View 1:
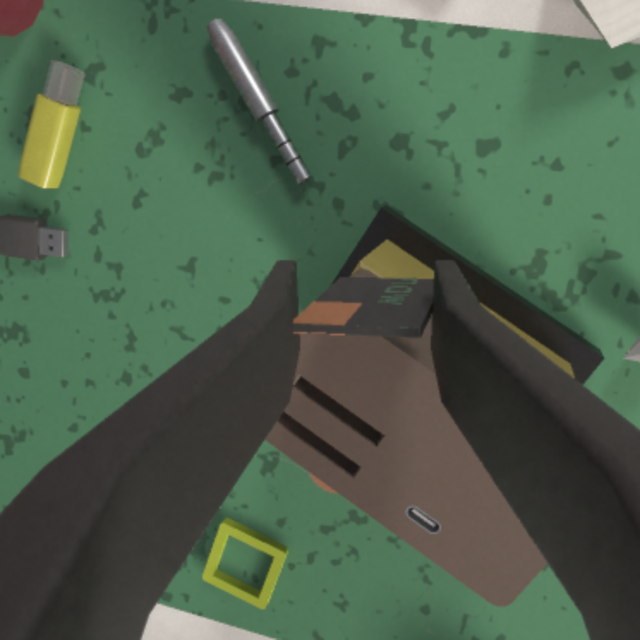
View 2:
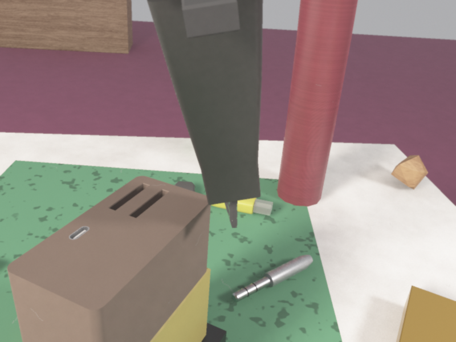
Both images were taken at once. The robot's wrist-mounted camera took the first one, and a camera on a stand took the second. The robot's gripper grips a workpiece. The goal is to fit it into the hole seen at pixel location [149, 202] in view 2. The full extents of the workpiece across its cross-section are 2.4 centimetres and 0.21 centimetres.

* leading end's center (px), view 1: (391, 282)
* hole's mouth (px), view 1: (337, 410)
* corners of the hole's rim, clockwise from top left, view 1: (299, 375), (383, 435), (376, 445), (293, 386)
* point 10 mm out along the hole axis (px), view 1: (327, 428)
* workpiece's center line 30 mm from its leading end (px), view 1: (357, 326)
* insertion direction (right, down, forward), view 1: [0.21, -0.17, 0.96]
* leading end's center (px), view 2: (229, 212)
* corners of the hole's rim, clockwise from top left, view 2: (129, 215), (162, 189), (168, 191), (136, 217)
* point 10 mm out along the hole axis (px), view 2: (149, 183)
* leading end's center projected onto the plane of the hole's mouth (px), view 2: (229, 219)
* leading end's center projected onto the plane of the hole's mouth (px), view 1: (394, 278)
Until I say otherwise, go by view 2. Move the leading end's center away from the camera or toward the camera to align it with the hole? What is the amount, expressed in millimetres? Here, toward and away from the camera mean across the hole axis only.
away, 11 mm
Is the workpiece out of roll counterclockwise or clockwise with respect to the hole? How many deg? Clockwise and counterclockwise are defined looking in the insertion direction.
counterclockwise, 35°
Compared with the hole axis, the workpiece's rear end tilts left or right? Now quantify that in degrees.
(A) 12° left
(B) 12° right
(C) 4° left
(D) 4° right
C
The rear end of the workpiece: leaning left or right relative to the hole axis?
left
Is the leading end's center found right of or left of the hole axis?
right
